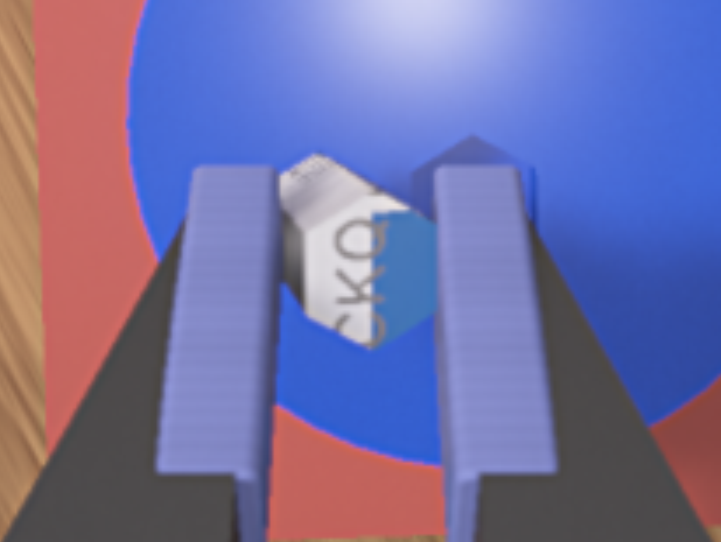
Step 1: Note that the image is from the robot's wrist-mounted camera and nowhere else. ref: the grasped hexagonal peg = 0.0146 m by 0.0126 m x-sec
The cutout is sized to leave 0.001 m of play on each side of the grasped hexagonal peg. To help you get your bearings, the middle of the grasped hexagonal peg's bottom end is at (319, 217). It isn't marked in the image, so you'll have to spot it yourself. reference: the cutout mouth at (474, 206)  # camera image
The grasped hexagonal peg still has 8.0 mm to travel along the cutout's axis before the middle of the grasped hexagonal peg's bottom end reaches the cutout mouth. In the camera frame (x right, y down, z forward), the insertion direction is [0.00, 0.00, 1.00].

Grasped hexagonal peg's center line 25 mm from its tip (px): (367, 264)
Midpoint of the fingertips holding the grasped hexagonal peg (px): (356, 215)
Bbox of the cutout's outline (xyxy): [410, 138, 538, 274]
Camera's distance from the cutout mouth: 15.8 cm
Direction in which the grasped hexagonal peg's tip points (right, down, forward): [-0.21, 0.01, 0.98]
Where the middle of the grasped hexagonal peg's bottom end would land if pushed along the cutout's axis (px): (321, 205)
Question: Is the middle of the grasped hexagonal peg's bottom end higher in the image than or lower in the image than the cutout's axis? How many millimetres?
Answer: Higher, 0.1 mm
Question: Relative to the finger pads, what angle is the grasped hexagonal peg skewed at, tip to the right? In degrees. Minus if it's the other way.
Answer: -12
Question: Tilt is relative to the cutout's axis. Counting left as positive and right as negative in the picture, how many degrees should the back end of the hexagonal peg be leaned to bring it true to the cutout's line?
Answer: 12°
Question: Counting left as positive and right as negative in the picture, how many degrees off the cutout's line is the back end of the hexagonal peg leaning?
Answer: -12°
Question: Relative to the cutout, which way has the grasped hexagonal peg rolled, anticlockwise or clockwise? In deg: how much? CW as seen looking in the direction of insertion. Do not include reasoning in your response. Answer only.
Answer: Clockwise, 2 deg
